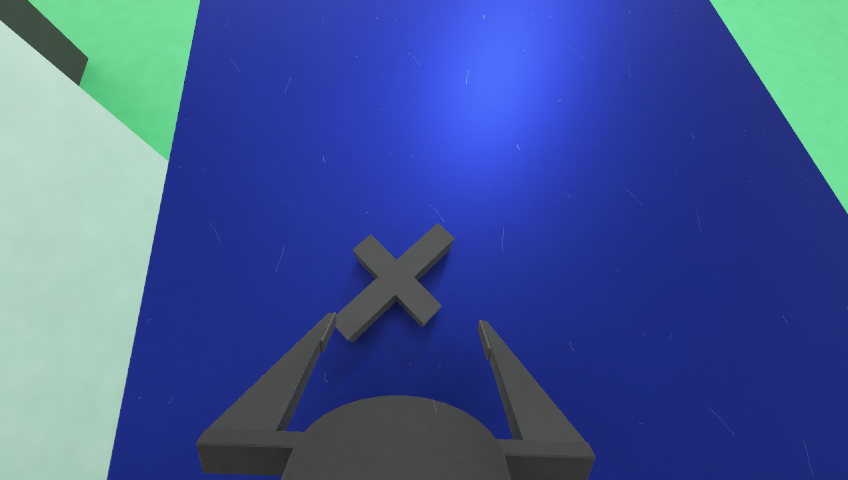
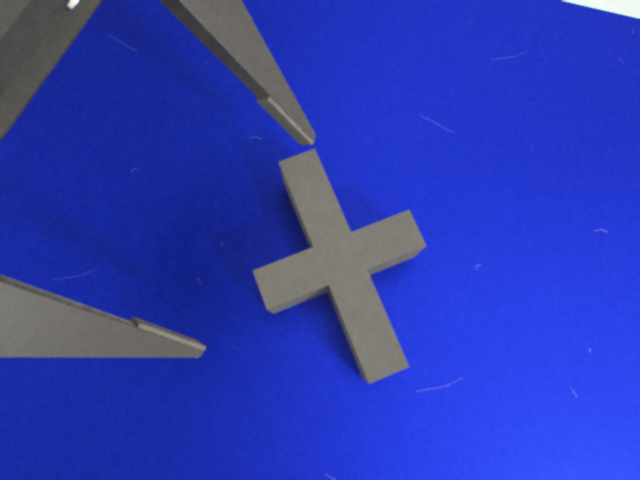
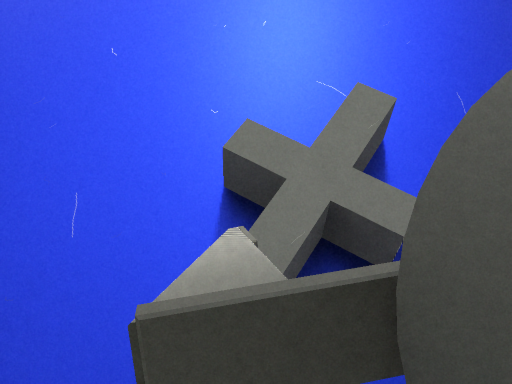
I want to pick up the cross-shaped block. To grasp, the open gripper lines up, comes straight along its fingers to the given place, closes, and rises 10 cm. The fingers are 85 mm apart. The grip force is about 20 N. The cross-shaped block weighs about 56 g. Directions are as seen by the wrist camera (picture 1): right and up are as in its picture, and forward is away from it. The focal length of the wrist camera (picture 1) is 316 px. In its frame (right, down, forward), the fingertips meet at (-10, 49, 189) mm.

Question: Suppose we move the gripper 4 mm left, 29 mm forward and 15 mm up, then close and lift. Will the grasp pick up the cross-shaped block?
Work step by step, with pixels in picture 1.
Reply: Open fingertips: (341, 284) and (465, 291)
Their height above the table: 18 mm
Way in: clear.
The fingers overlap it by 11 mm from their tips.
They meet a corner or a slope.
That's too steep for friction to hold.
Answer: No
